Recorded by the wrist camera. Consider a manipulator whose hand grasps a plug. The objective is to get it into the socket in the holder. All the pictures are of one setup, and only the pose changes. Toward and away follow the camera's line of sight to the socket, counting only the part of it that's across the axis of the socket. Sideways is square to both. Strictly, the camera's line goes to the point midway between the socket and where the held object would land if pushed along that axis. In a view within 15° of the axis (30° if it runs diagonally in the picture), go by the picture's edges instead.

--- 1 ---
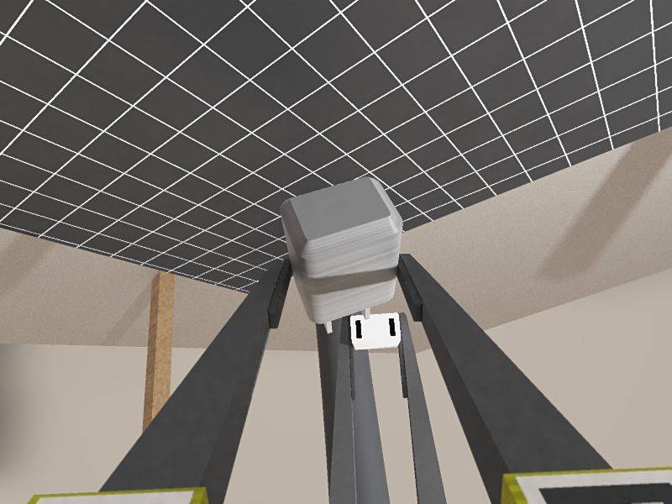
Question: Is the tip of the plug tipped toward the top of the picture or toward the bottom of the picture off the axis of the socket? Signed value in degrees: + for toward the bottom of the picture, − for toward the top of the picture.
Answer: 19

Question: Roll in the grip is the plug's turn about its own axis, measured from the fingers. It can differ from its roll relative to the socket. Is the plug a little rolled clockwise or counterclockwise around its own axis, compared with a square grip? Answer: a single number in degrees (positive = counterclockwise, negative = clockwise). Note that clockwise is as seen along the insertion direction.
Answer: 18

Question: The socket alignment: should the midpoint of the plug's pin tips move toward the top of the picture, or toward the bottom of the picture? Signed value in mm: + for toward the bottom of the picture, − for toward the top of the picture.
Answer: -0.7

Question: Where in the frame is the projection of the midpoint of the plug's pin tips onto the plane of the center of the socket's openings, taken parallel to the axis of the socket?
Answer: [349, 330]

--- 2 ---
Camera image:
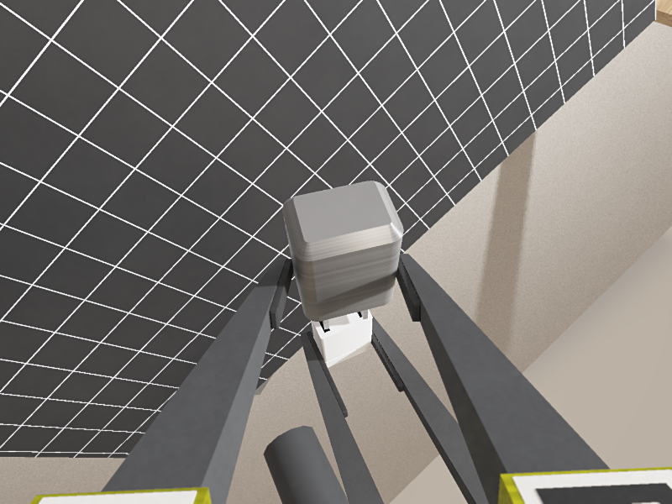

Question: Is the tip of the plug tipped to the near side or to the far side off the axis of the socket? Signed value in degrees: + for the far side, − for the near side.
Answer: 2

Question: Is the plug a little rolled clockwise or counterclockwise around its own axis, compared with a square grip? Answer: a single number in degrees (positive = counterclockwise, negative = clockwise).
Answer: 13

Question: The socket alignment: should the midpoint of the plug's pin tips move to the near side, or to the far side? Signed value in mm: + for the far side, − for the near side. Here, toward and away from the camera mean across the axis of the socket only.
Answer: 1.5

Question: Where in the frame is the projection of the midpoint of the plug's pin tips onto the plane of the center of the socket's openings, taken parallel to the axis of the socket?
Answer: [343, 319]

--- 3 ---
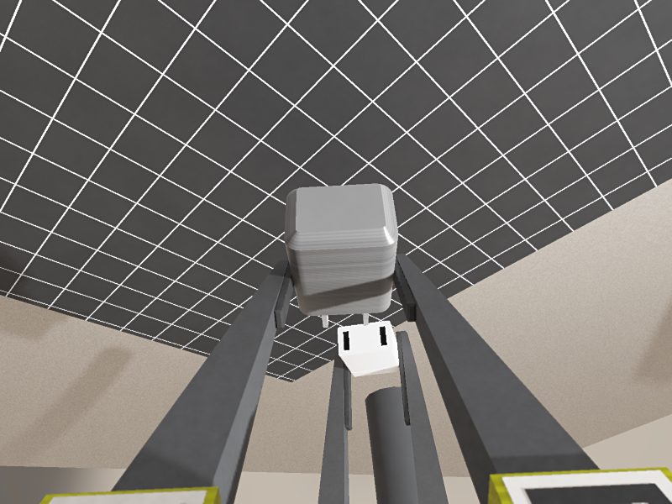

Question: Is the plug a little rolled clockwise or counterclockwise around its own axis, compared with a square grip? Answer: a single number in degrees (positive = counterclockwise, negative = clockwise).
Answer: 0

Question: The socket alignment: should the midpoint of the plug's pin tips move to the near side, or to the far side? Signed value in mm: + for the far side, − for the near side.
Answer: -3.7

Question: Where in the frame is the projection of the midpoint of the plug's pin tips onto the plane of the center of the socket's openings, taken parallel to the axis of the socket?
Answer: [353, 332]

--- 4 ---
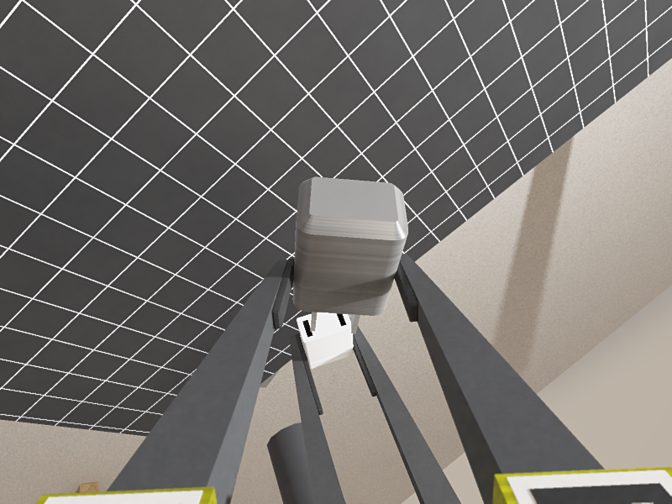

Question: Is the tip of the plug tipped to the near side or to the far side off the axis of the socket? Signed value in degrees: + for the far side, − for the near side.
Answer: -4

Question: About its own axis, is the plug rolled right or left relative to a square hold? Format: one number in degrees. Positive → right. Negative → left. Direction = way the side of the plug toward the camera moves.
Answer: -2

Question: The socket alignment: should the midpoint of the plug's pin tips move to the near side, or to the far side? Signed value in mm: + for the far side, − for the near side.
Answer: 10.7

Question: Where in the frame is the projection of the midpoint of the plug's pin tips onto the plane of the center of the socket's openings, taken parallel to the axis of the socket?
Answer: [335, 349]

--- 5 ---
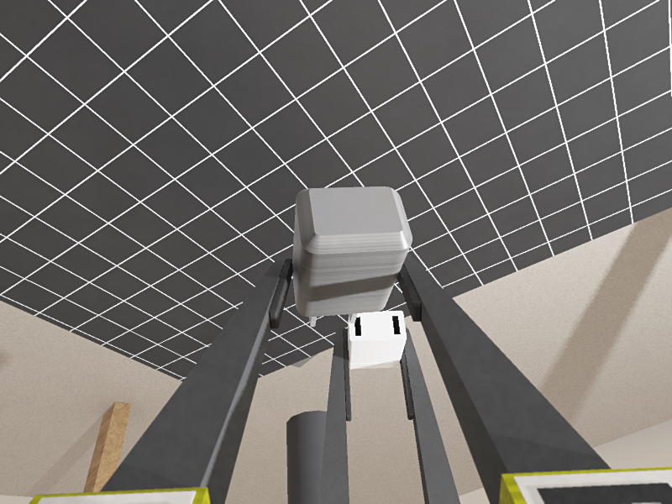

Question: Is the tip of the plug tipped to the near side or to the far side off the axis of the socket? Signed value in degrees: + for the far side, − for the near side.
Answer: 1

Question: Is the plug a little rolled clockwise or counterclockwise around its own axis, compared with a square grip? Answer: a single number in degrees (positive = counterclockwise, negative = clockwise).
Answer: 6

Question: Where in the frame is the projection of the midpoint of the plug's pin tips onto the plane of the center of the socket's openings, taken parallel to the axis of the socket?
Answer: [331, 324]

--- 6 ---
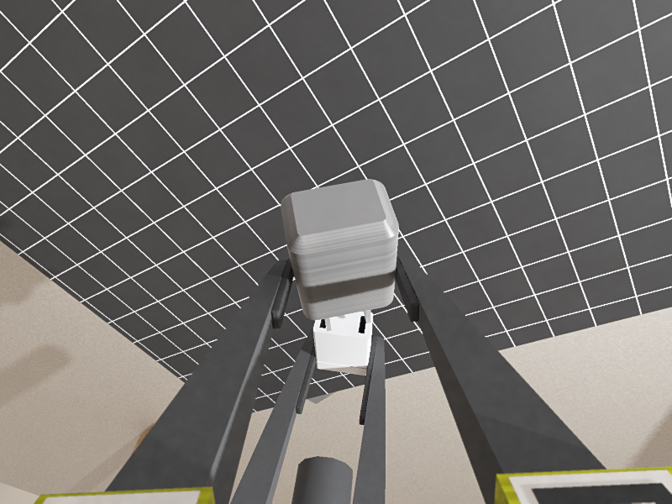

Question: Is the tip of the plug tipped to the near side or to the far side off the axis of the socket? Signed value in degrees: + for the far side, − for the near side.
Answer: 7

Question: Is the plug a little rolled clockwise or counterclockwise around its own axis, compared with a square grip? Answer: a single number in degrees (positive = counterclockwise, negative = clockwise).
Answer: 9

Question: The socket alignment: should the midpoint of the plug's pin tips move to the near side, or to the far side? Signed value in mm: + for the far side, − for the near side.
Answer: 1.4

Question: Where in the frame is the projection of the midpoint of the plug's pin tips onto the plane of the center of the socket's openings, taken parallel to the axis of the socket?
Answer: [347, 325]
